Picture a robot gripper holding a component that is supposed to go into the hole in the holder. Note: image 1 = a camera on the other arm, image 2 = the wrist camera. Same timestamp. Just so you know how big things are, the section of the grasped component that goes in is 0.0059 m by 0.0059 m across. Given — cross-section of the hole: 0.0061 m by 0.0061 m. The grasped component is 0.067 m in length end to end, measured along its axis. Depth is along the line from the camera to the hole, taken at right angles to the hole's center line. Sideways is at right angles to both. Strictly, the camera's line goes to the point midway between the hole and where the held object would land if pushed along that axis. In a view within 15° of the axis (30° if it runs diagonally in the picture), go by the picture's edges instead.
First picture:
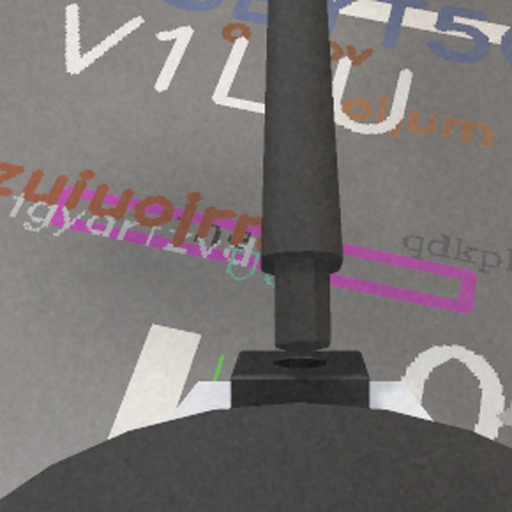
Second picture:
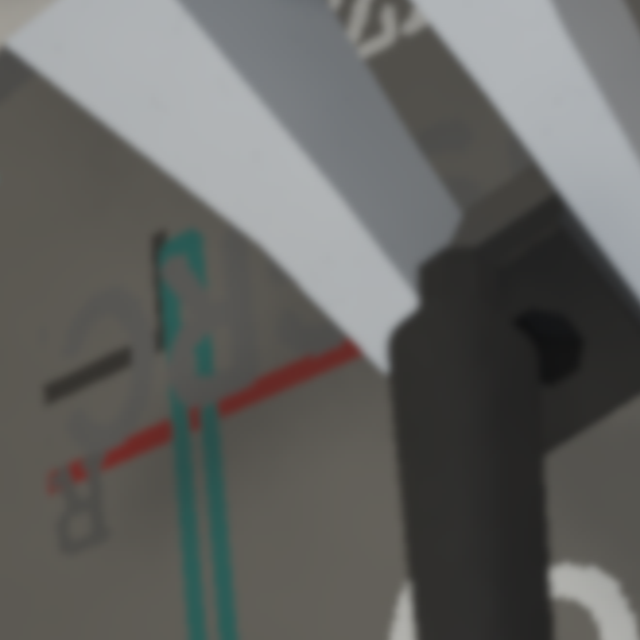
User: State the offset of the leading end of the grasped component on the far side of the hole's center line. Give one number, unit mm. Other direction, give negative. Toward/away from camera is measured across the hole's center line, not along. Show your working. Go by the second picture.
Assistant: The second picture: leading end at [456, 276], hole at [541, 348]
The first picture: leading end at [302, 346], hole at [300, 362]
Let g be the gap along the axis, d the offset away from the second picture's camera, and s the offset to the right in the second picture
s ≈ -8.2 mm
In the second picture it looks -2.9 mm out along the axis: 0.45 g + 0.89 d + 0.05 s = -2.9
In the first picture it looks 1.7 mm out along the axis: 0.98 g + 0.1 d + 0.17 s = 1.7
Solving: g = 3.6 mm, d = -4.6 mm
=> -4.6
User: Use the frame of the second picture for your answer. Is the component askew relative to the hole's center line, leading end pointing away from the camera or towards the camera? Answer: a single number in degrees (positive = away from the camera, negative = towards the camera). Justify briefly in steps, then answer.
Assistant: Leading end at [456, 276]
30 mm back along its center line: [479, 567]
If it were straight, that would be at [366, 464]
The difference has a component of 67.8 px away from the camera
At about 13.68 px/mm, that's 67.8 / 13.68 = 5.0 mm
Its tail end leans asin(5.0 / 30) = 10° that way, so its leading end points towards the camera
=> -10
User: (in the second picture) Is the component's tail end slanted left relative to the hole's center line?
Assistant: no
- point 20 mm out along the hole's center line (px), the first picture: [300, 189]
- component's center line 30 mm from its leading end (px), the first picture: [298, 86]
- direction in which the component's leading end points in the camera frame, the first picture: [0.02, 0.97, -0.25]
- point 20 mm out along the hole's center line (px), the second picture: [498, 470]
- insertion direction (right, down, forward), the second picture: [0.14, -0.33, 0.93]
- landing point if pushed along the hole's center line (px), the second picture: [464, 258]
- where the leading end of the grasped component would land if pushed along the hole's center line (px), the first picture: [302, 379]
